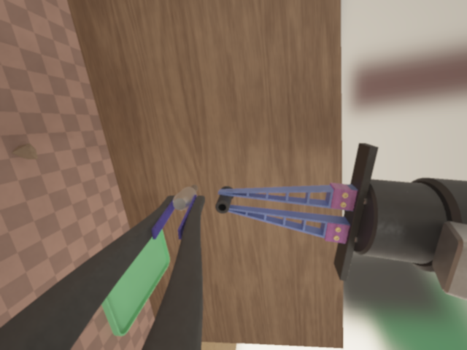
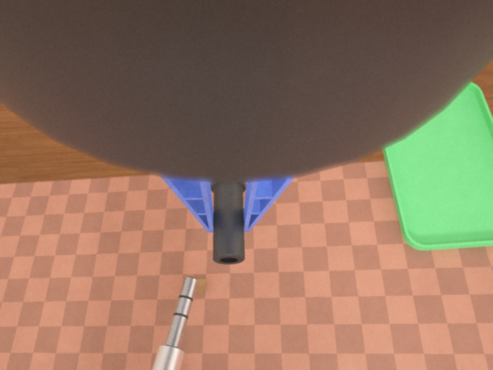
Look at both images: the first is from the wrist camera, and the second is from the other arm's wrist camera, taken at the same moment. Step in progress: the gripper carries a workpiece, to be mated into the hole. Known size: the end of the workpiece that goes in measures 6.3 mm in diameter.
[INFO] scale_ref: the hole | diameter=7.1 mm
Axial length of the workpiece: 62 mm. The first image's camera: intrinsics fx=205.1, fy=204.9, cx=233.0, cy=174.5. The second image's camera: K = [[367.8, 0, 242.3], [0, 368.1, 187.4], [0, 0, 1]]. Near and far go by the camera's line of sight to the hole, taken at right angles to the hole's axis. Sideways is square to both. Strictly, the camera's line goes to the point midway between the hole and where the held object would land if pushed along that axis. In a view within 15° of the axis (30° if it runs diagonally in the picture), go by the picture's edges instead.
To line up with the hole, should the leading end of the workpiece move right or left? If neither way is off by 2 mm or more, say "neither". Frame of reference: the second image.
right
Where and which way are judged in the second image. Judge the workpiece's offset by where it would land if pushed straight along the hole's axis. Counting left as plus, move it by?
-15.3 mm
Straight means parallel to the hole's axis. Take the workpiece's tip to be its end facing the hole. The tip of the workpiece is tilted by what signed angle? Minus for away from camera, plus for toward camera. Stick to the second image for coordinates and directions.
-7.6°
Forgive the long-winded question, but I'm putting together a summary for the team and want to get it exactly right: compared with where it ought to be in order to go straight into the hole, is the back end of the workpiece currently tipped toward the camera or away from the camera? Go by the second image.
Toward
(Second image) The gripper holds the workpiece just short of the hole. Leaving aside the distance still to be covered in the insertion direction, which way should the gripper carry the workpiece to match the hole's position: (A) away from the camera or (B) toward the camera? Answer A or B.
B
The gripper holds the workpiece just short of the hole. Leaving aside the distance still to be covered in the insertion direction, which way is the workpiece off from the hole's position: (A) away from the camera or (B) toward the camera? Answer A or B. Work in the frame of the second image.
A
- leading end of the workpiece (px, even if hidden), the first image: (194, 187)
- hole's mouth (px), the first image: (222, 207)
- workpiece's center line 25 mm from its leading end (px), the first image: (189, 192)
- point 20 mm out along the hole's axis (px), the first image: (218, 218)
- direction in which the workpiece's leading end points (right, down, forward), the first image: [-0.06, -0.08, 1.00]
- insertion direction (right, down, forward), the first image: [0.09, -0.28, 0.96]
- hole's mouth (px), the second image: (228, 260)
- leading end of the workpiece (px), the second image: (191, 278)
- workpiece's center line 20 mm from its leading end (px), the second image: (178, 324)
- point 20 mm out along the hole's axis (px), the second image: (229, 314)
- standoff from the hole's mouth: 0.7 mm
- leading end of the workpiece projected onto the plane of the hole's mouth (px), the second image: (191, 276)
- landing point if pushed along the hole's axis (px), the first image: (194, 187)
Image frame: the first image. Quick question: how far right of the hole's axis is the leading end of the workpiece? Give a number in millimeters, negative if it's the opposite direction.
-28.8
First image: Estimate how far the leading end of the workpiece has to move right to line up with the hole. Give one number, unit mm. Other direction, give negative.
28.8
